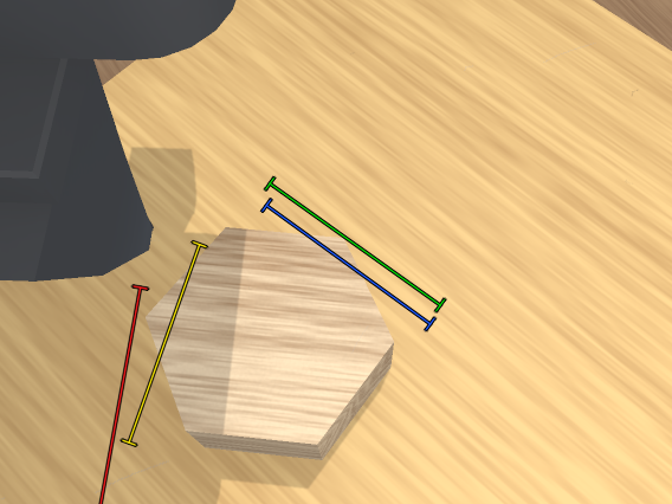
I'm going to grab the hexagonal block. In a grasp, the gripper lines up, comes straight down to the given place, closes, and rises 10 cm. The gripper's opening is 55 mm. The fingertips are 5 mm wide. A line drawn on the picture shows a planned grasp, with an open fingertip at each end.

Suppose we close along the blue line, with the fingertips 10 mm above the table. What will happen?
A finger catches its edge, and pushes it aside.
